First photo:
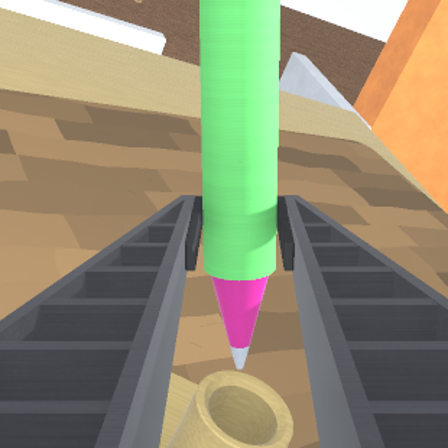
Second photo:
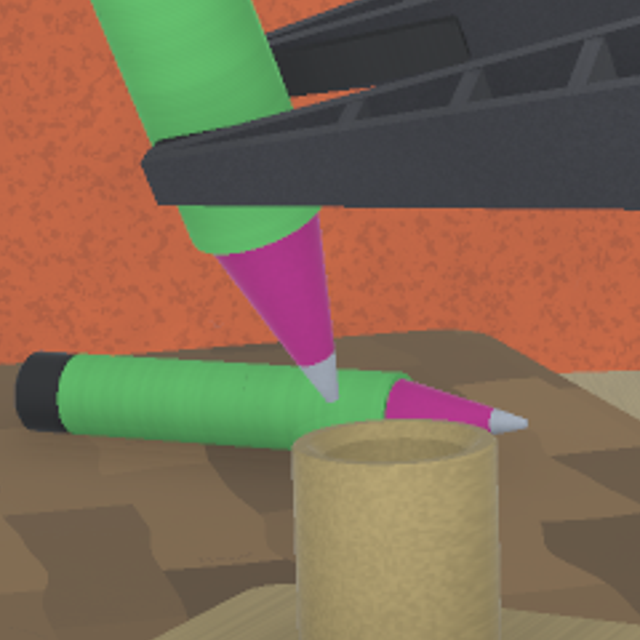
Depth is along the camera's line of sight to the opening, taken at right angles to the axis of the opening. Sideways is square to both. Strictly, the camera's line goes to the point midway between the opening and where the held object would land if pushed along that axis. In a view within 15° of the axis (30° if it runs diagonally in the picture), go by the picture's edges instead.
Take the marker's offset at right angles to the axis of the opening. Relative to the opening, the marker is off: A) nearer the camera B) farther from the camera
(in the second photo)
A
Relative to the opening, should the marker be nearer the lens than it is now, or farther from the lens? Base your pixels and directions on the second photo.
Farther
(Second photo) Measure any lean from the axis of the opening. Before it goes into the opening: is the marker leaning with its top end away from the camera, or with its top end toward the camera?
toward
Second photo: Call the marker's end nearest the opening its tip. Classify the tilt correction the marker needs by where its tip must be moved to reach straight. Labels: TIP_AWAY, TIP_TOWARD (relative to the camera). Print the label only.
TIP_TOWARD
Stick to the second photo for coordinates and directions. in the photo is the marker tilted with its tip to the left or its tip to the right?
right
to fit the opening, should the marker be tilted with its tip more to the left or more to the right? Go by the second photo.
left
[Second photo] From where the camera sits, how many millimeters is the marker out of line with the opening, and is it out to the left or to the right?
7.9 mm, to the left
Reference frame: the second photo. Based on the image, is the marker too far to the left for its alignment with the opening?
Yes
